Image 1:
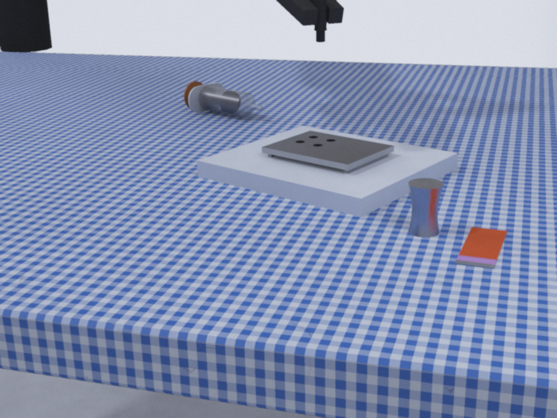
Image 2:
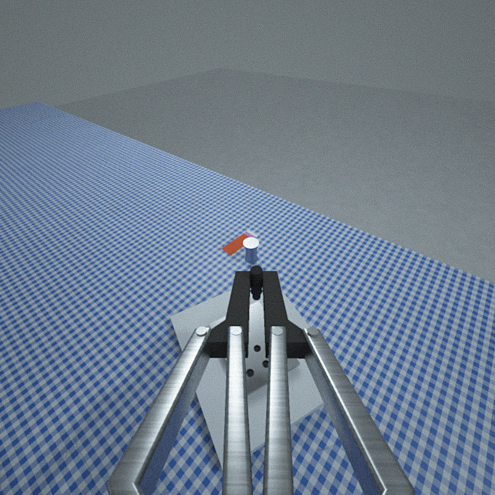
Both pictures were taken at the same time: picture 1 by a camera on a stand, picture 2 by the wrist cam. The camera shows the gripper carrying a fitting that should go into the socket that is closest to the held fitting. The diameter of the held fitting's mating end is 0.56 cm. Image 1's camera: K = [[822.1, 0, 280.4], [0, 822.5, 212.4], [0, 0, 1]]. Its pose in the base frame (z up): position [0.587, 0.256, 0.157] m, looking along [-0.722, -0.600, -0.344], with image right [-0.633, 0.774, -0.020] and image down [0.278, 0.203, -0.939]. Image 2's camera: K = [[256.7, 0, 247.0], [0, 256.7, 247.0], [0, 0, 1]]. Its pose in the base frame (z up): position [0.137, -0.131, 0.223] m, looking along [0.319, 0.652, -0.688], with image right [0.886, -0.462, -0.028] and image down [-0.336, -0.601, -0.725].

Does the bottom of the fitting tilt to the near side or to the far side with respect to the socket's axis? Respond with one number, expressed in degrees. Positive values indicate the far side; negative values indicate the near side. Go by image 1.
0
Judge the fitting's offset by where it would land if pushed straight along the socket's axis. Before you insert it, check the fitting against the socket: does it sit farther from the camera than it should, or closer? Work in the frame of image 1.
Closer
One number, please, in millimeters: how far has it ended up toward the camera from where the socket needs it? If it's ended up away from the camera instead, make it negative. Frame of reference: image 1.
+4 mm
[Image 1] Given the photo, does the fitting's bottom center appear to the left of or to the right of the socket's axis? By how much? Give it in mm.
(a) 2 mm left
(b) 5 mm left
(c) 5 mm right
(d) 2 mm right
d
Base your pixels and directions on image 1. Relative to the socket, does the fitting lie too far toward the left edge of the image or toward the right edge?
It lies too far toward the right edge.
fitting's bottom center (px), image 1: (320, 41)
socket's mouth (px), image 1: (317, 145)
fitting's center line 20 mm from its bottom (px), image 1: (320, 7)
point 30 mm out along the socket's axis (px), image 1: (317, 98)
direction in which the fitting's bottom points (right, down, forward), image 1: [0.02, 0.94, 0.34]
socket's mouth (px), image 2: (257, 348)
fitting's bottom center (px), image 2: (256, 297)
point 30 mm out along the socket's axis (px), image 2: (257, 330)
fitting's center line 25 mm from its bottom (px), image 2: (256, 272)
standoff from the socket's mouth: 65 mm
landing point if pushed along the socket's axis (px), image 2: (256, 343)
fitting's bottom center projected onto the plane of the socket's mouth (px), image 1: (320, 146)
